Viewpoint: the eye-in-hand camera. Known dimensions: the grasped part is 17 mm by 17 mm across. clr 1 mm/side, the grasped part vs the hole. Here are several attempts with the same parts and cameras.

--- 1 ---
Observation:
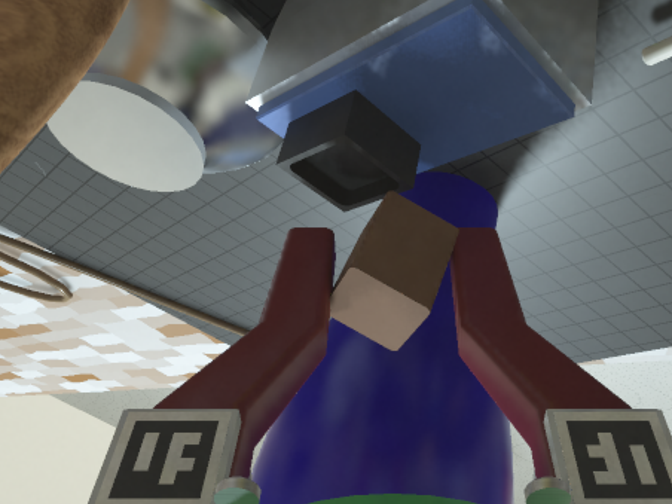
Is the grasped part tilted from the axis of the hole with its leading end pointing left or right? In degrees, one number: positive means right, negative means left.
11
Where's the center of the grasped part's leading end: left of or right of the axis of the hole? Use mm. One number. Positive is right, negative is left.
16.2

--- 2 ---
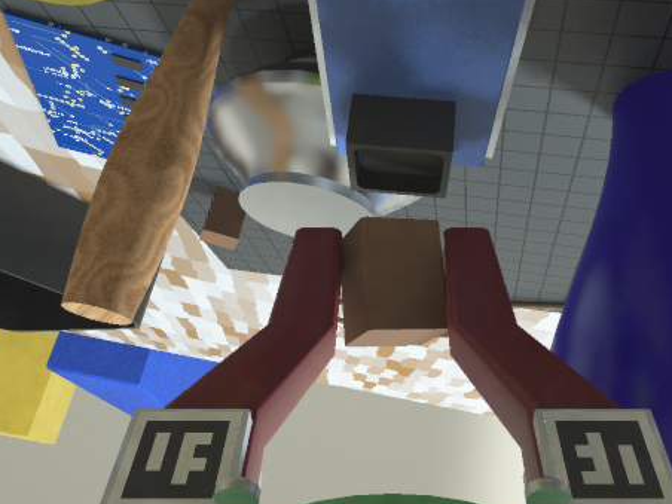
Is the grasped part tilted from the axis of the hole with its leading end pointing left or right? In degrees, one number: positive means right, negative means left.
-10
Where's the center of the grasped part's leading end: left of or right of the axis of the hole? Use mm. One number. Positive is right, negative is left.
-1.0

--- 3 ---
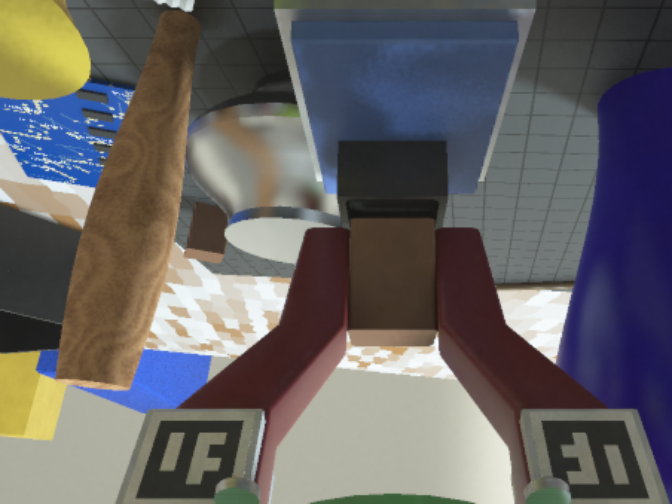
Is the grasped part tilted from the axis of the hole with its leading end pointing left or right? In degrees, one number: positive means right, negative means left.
0
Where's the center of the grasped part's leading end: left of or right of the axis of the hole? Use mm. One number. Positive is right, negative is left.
0.0

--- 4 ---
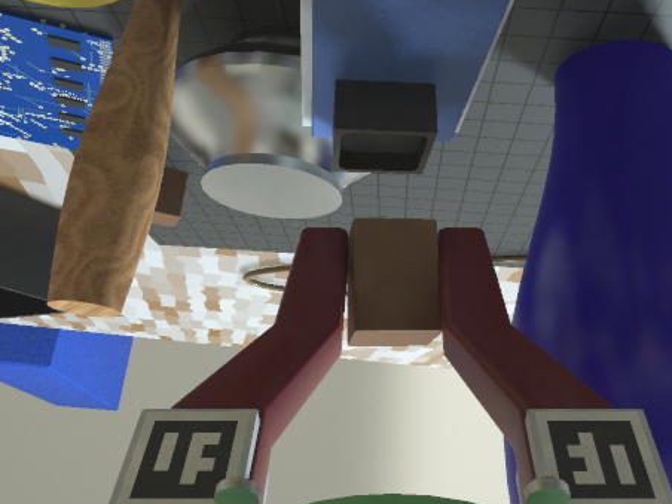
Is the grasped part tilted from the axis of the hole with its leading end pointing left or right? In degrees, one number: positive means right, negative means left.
-1
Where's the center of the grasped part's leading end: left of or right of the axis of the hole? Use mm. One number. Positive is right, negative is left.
1.6

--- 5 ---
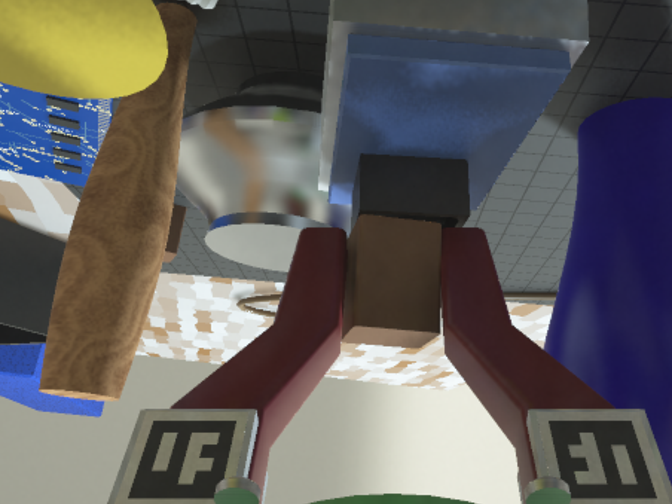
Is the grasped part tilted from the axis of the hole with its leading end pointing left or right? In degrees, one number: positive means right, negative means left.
2
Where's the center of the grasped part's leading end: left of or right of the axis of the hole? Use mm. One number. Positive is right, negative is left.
-3.0

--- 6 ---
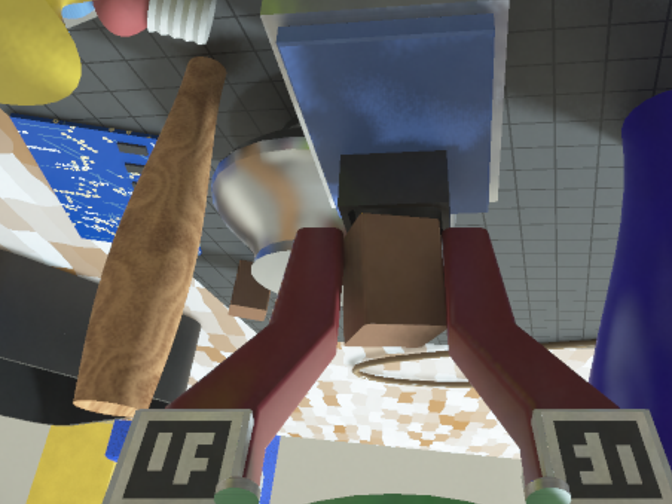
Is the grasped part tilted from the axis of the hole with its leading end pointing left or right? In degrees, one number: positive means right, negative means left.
-4
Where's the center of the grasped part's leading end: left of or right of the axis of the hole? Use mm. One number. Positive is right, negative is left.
-1.9

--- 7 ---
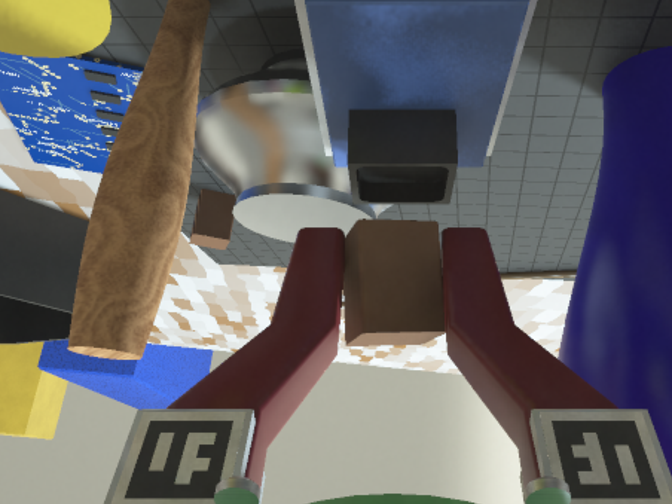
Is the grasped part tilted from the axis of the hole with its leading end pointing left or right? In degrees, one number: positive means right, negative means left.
-3
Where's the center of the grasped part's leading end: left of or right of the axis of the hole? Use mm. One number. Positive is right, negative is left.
-2.9

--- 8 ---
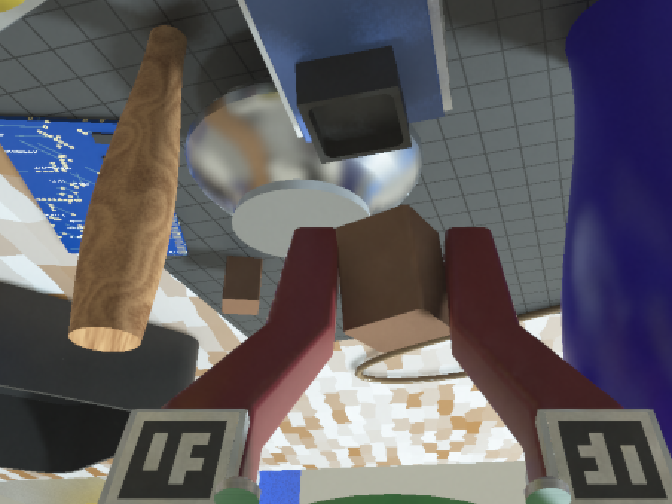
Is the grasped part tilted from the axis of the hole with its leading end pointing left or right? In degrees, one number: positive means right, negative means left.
0
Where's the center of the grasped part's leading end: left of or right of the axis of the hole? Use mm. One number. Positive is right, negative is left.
4.2
